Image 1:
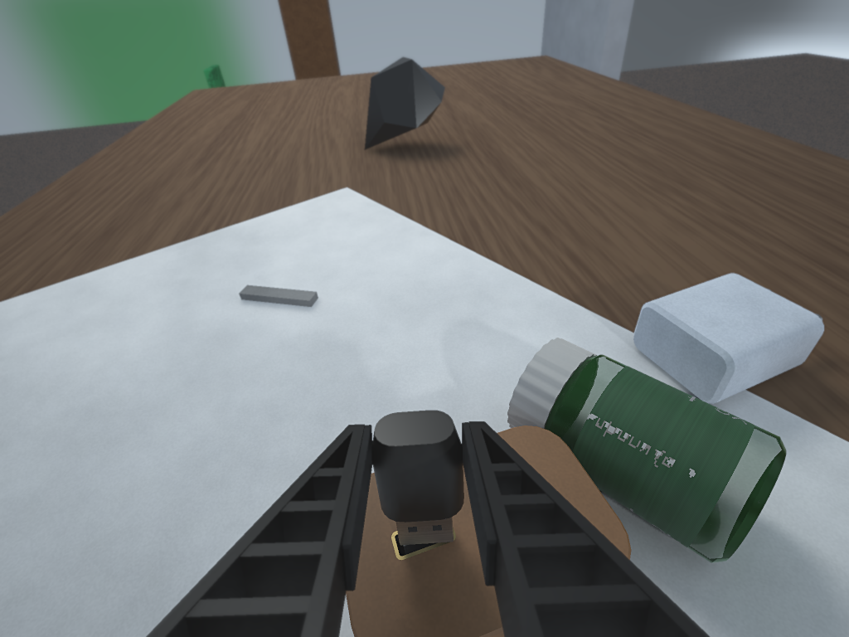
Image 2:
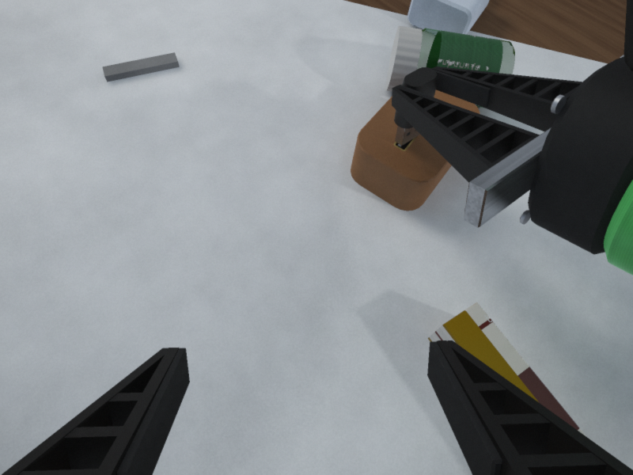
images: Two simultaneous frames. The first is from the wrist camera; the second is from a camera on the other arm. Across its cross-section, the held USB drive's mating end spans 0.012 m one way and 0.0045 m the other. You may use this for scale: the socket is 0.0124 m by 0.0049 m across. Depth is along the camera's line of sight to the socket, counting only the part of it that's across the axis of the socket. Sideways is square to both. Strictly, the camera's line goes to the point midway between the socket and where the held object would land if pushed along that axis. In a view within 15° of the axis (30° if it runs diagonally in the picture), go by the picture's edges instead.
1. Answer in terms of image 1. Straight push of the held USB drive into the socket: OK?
Not yet. Tilt the held USB drive's back end 7.1° toward the viewer, pivoting on its lower end. Twist it 16.1° anticlockwise, as seen from its back end. Move the held USB drive 0.7 mm to the left. Then push it straight in.
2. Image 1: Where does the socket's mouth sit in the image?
(423, 536)
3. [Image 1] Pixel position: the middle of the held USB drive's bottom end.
(426, 534)
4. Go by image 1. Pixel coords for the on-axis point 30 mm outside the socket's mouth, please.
(412, 459)
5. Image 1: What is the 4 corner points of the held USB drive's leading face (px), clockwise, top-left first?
(400, 527), (452, 523), (453, 542), (399, 546)
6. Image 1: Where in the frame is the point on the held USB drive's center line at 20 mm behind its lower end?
(419, 475)
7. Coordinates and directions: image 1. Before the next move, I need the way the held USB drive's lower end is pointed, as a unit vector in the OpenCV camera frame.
[0.07, 0.85, 0.51]
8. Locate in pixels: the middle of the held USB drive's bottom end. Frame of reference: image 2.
(407, 137)
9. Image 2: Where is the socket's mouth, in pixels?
(406, 139)
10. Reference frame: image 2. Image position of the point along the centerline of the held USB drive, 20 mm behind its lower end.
(414, 103)
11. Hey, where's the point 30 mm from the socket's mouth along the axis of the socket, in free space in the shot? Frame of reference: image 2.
(424, 90)
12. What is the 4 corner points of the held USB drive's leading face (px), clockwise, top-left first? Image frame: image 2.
(394, 140), (413, 129), (419, 134), (401, 146)
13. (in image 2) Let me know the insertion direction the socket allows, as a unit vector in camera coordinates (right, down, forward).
[-0.06, 0.47, 0.88]
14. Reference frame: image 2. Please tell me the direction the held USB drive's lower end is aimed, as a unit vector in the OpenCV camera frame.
[0.01, 0.55, 0.83]
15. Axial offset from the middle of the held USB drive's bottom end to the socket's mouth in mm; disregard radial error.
0.4 mm
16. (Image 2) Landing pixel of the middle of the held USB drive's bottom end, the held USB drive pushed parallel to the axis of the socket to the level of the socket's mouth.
(407, 138)
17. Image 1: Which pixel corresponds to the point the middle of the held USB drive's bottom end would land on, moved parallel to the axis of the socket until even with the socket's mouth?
(426, 535)
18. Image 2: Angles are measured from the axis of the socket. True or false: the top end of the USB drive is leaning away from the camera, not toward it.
True
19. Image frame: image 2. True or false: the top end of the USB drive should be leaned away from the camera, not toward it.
False
